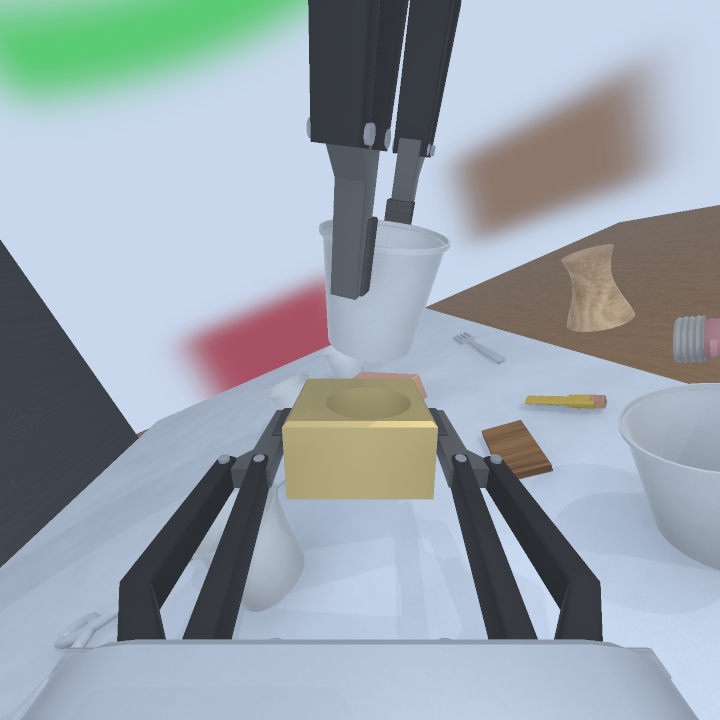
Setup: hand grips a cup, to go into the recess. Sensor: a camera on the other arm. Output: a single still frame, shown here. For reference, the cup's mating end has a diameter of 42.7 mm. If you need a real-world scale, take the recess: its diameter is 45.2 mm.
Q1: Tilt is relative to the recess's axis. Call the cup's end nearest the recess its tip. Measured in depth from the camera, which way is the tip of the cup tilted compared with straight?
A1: Away from the camera
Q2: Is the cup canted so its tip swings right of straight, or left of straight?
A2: Left
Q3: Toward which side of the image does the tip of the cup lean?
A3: Left
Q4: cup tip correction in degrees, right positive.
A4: 6
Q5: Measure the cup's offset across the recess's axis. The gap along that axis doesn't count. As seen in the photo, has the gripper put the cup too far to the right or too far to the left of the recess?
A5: It has put it too far to the right.
